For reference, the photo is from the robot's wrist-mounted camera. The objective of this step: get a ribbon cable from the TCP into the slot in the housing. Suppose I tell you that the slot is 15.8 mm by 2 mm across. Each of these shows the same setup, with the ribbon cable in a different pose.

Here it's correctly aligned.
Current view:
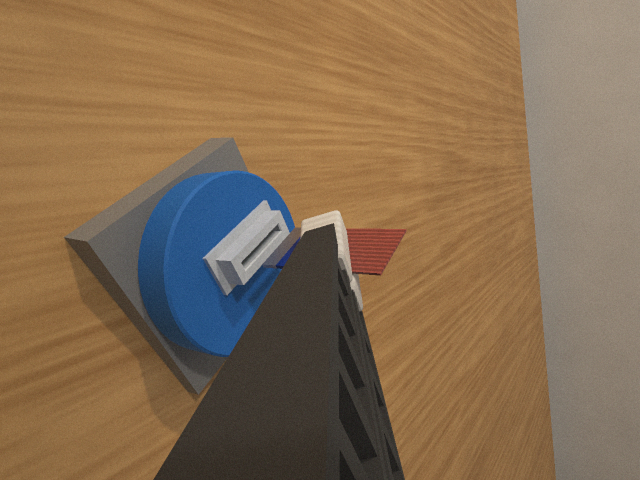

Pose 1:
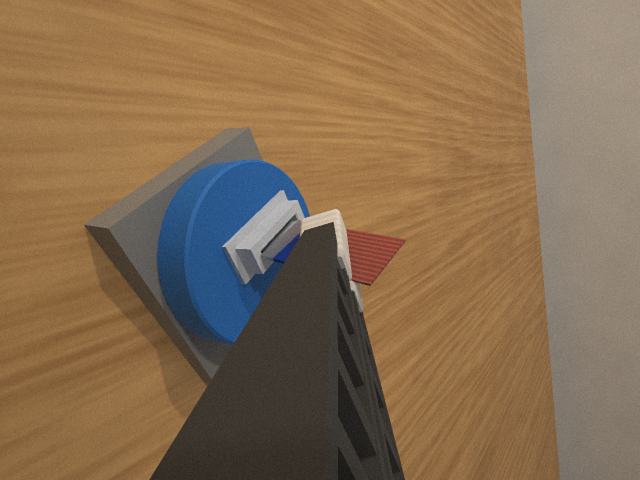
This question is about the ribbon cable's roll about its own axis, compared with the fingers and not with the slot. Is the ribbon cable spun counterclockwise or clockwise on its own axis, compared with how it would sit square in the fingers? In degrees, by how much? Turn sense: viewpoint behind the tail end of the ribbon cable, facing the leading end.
0°
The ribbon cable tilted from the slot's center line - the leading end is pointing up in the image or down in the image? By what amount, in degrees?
Up, 8°
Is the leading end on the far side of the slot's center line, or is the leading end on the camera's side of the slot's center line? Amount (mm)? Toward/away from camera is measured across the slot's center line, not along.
Camera's side, 1.5 mm
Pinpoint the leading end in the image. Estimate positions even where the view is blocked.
(280, 238)
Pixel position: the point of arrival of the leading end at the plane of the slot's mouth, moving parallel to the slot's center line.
(277, 238)

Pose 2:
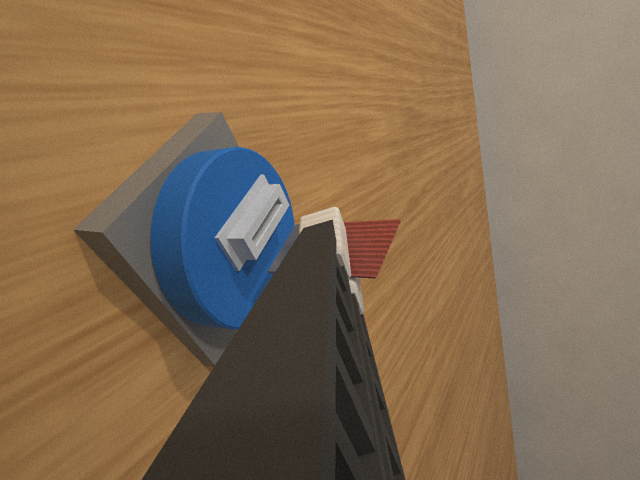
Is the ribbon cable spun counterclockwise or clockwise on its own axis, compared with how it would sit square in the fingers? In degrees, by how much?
Counterclockwise, 14°
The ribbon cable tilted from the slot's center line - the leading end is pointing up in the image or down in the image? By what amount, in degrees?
Down, 1°
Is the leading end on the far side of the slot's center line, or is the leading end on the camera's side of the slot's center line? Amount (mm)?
Camera's side, 2.3 mm
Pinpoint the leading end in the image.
(283, 248)
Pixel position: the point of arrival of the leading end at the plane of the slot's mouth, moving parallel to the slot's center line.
(263, 248)

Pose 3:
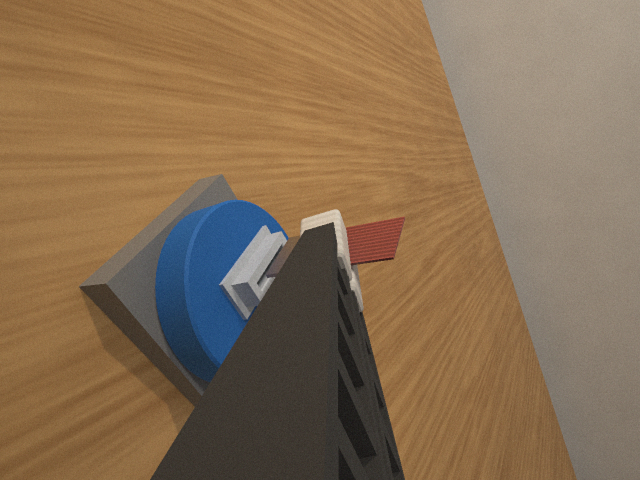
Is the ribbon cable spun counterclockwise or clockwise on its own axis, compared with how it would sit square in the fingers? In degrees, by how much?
Clockwise, 1°
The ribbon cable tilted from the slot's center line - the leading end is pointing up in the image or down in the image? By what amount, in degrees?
Up, 3°
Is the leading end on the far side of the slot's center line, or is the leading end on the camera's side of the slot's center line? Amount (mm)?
Camera's side, 5.0 mm
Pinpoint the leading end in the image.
(278, 256)
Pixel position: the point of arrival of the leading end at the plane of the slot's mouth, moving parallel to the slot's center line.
(259, 261)

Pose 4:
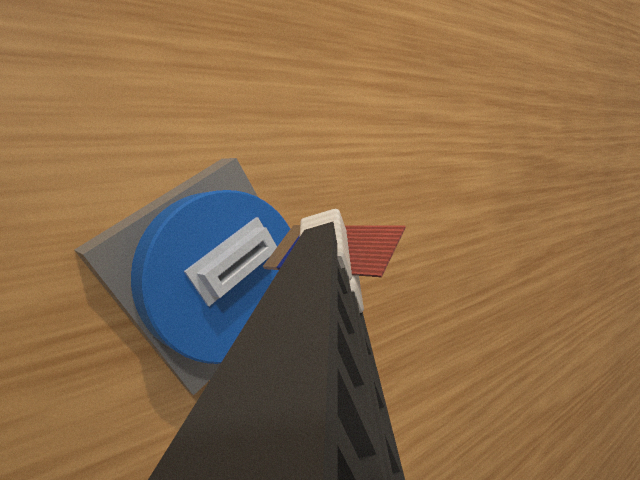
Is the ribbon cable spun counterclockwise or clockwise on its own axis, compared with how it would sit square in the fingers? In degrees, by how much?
Counterclockwise, 5°
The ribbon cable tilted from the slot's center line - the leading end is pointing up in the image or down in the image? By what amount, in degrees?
Down, 2°
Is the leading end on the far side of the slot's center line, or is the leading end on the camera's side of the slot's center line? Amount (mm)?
Far side, 1.8 mm
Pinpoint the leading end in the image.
(279, 246)
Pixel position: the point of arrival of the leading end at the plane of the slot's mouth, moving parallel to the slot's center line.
(251, 244)
